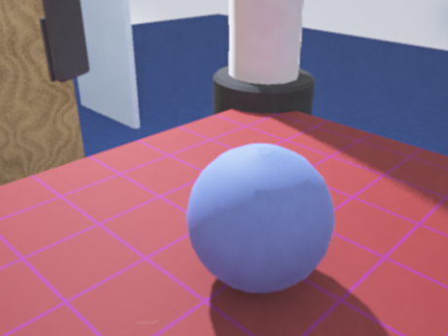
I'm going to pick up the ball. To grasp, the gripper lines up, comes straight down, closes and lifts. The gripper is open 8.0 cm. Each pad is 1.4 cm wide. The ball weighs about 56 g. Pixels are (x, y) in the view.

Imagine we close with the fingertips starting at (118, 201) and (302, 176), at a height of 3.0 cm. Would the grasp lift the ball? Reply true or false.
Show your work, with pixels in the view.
Way in: clear.
The fingers overlap it by 2.1 cm from their tips.
They only catch its edge, so the first finger pushes it aside.
Answer: false
